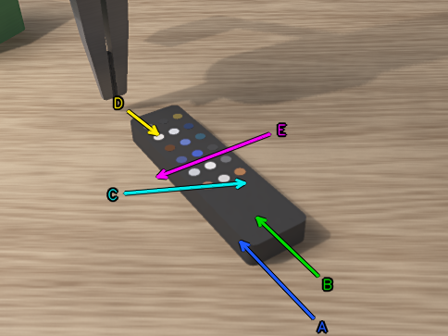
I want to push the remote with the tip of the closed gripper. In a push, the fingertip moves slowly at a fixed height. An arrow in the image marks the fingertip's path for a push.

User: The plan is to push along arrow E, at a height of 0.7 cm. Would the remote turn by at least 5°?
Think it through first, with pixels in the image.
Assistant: The push goes from (269, 134) to (158, 176).
In the image, it goes mostly left.
The center of mass is at (207, 172).
The push's line passes above the center of mass.
Pushing left, above the center of mass, turns it counterclockwise.
Answer: Yes.
